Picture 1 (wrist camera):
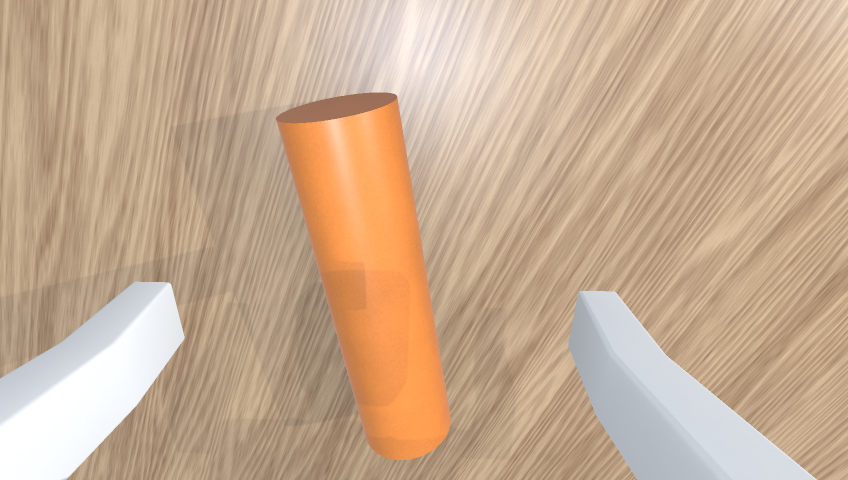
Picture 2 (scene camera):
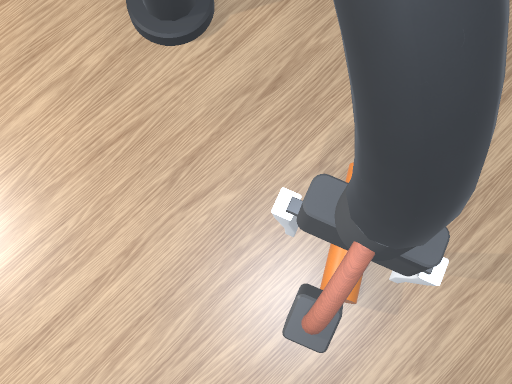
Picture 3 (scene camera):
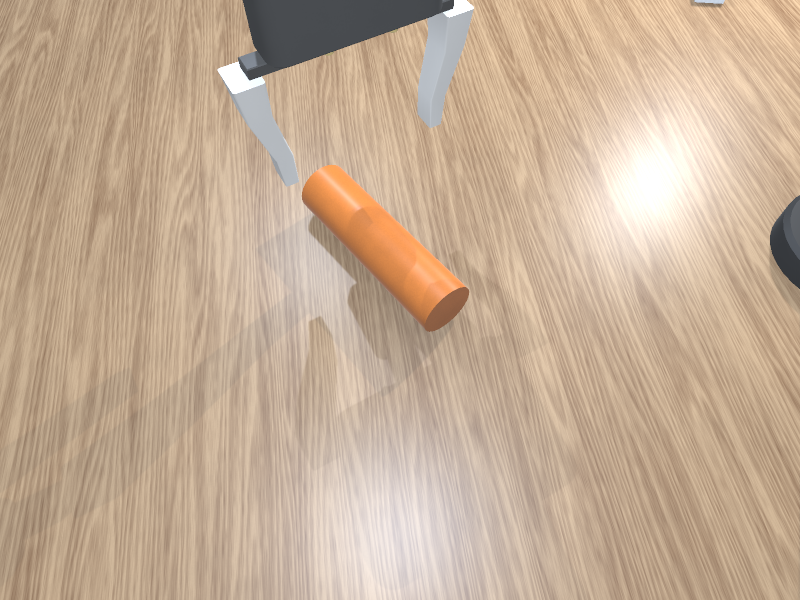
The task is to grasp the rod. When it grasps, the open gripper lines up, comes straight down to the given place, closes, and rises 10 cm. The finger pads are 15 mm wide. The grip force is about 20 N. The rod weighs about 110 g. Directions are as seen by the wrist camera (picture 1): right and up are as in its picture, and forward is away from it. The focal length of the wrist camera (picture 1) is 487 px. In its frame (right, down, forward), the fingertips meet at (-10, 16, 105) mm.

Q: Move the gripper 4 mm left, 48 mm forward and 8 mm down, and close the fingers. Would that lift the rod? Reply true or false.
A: false

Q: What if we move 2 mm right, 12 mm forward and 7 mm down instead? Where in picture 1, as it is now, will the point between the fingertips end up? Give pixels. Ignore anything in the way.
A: (387, 338)

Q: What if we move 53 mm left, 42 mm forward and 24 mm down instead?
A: (212, 373)

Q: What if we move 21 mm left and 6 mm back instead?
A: (270, 321)

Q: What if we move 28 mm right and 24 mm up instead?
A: (507, 206)

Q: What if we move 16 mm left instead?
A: (300, 316)

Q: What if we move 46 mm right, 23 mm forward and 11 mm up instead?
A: (559, 260)

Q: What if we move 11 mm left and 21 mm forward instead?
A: (342, 303)

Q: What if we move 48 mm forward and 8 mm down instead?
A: (392, 316)
